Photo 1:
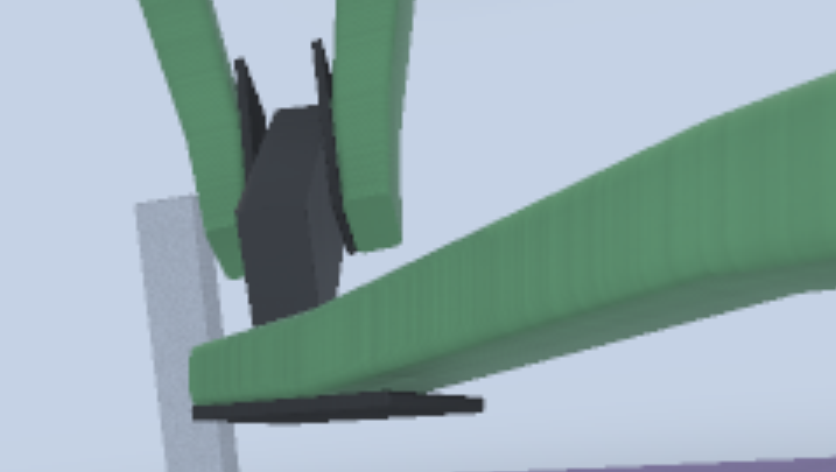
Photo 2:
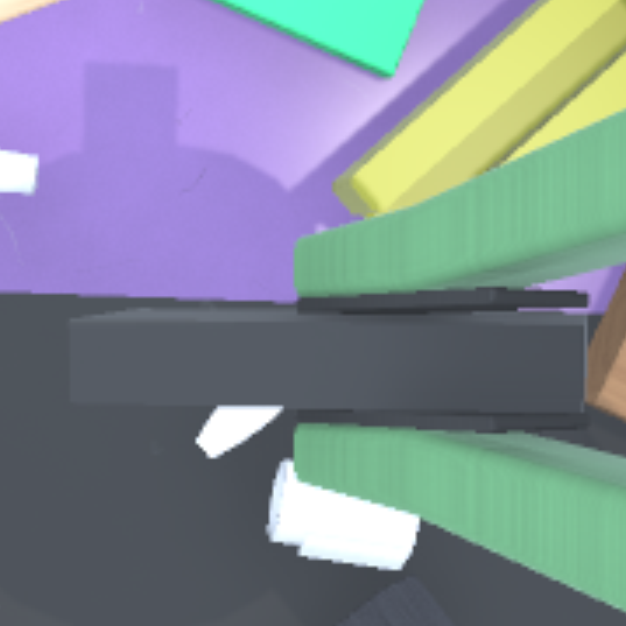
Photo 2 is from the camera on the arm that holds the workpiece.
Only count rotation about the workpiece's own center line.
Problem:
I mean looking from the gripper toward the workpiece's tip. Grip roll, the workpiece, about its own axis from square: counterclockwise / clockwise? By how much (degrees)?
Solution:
5.3° counterclockwise

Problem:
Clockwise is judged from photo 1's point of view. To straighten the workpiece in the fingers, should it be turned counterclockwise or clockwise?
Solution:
Counterclockwise

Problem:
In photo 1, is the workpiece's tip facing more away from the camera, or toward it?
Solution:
Toward

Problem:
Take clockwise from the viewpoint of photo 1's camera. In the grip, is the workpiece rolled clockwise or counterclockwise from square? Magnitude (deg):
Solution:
5.3° clockwise
